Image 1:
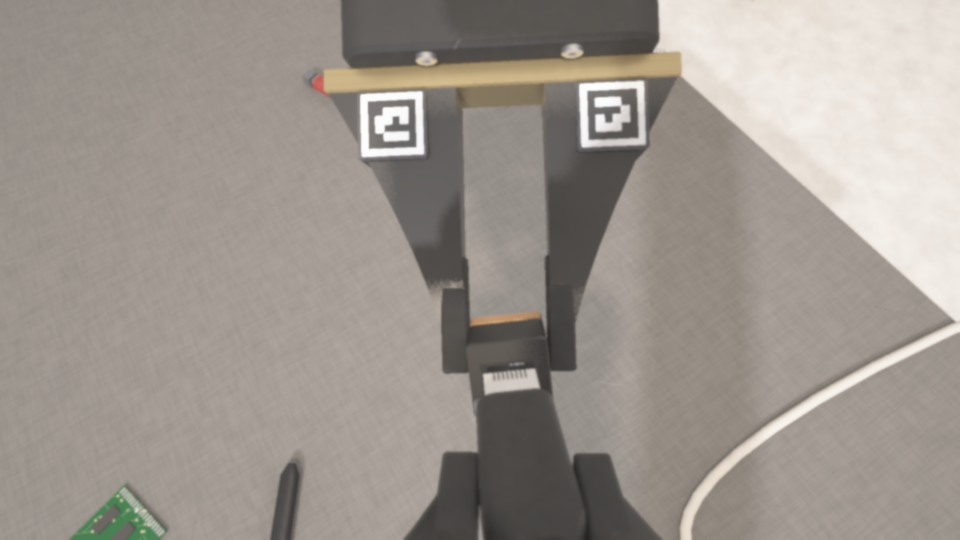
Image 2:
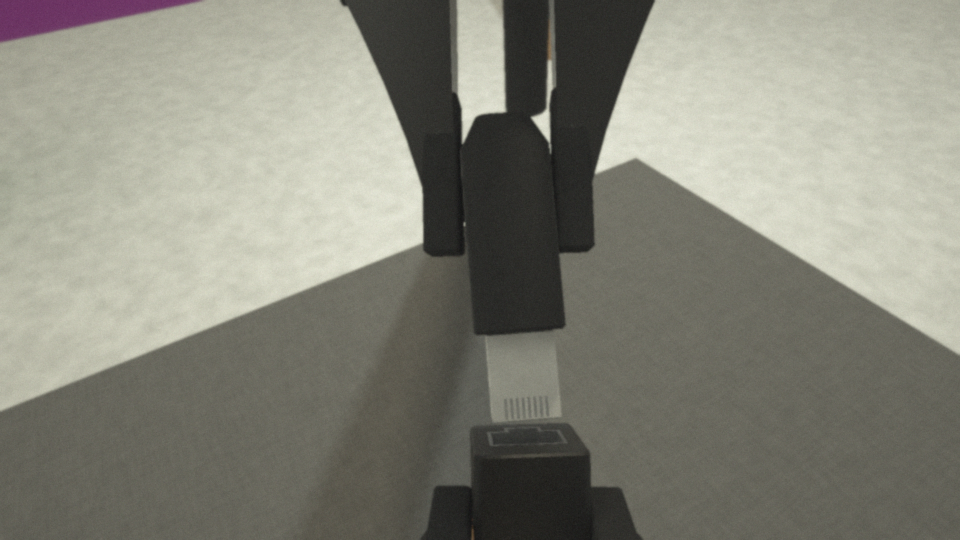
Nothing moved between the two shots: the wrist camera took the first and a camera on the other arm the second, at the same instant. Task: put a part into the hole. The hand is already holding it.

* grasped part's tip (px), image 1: (510, 383)
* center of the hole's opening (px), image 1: (510, 378)
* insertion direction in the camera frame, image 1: [0.04, -0.19, 0.98]
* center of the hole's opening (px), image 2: (526, 437)
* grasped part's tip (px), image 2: (525, 418)
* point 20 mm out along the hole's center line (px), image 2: (524, 323)
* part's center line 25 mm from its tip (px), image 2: (513, 276)
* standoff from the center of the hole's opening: 3 mm
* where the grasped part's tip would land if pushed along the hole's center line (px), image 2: (526, 437)
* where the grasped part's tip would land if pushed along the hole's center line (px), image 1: (510, 378)
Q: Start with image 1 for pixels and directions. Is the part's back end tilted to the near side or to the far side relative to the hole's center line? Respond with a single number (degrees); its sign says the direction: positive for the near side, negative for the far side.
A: -7
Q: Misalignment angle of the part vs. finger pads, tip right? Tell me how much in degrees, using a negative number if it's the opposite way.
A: -3
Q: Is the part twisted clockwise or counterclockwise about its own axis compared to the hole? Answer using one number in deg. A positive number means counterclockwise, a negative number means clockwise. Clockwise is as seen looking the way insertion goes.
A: -1
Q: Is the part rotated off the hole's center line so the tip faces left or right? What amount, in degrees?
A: 4° left
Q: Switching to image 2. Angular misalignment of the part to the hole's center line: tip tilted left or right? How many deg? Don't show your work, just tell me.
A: 4° right
